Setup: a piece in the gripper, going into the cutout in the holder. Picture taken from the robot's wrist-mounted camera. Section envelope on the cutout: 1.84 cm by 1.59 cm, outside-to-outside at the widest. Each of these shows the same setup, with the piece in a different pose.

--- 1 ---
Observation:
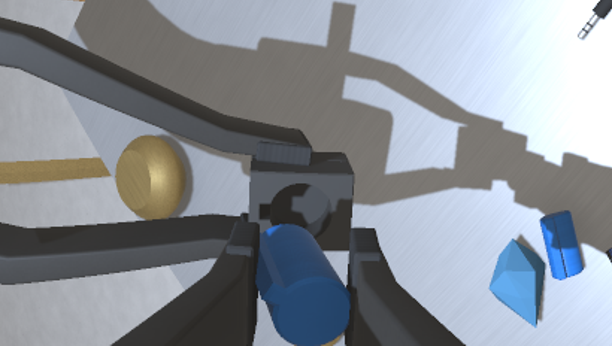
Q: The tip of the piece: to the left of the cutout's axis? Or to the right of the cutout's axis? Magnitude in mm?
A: left, 4.8 mm

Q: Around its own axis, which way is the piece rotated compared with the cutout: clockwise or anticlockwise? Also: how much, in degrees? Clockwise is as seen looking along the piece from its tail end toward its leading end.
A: clockwise, 30°

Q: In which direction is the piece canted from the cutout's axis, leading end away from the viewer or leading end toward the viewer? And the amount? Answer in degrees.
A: toward, 1°

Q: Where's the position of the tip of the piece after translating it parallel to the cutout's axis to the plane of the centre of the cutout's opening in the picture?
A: (282, 227)

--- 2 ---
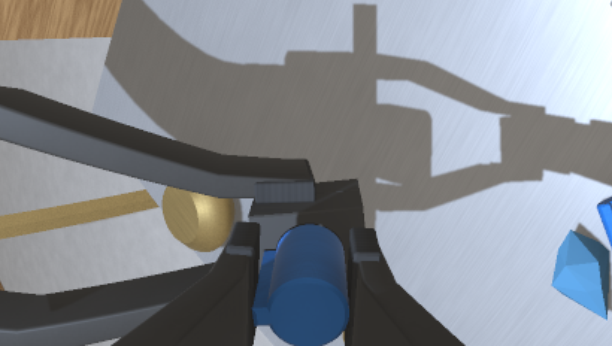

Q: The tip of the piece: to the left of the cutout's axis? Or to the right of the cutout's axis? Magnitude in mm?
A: 0.0 mm

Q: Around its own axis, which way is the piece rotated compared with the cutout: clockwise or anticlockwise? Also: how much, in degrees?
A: 0°

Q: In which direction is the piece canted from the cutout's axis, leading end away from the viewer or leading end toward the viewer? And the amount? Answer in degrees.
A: 0°

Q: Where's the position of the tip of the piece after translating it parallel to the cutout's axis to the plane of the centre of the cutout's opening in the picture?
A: (310, 254)

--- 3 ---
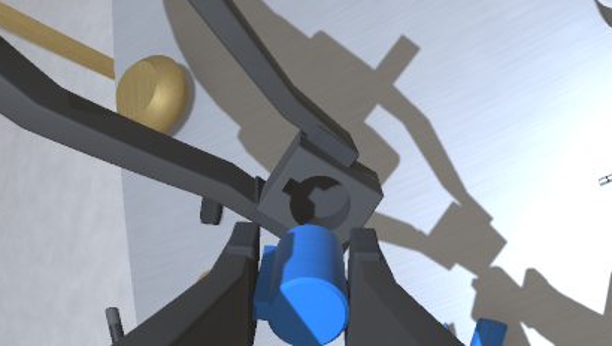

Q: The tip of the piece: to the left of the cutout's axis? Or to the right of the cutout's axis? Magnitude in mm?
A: left, 2.5 mm

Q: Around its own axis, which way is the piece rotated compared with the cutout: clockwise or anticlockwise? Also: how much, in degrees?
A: anticlockwise, 29°

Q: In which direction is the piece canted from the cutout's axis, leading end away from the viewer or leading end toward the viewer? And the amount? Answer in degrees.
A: 0°

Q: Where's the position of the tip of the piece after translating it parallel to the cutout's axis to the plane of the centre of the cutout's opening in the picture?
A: (310, 220)

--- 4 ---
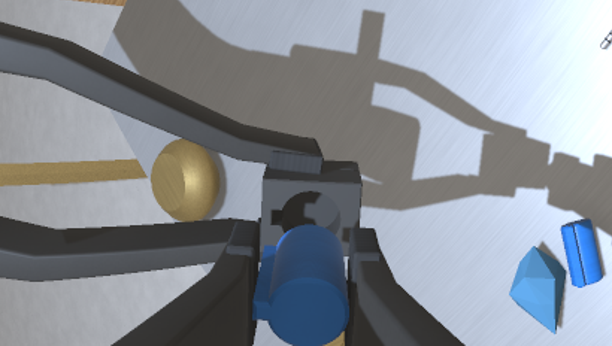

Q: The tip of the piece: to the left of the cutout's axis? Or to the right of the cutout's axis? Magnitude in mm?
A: 0.0 mm

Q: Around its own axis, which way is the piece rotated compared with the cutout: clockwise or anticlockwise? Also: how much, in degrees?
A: 0°

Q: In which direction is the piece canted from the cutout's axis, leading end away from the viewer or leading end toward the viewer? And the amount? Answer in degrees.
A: 0°

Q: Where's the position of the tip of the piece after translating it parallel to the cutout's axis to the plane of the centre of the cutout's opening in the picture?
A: (310, 219)

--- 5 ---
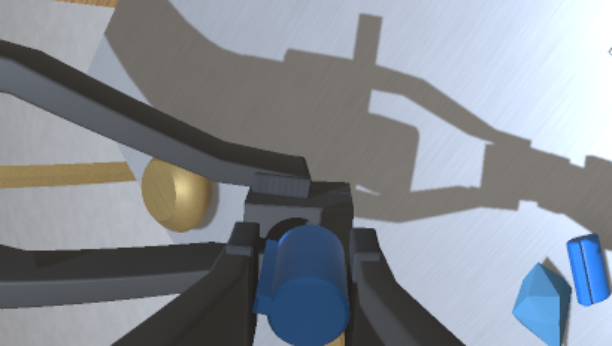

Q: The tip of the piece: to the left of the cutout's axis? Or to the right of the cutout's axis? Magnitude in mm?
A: right, 3.1 mm

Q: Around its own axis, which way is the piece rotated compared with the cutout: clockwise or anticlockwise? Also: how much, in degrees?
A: clockwise, 9°

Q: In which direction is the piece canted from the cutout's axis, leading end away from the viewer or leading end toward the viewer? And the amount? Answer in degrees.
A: 0°

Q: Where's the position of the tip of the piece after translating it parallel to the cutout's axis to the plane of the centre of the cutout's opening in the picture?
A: (310, 242)

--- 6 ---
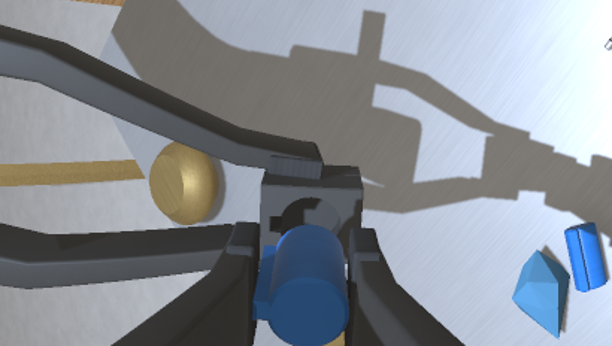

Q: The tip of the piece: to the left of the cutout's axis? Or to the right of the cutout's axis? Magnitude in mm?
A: 0.0 mm

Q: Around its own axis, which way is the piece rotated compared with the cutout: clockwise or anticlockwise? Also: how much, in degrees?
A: 0°

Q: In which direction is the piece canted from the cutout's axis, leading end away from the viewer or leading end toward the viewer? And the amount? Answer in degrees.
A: 0°

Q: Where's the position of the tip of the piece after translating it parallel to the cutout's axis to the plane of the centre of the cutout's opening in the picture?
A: (310, 226)
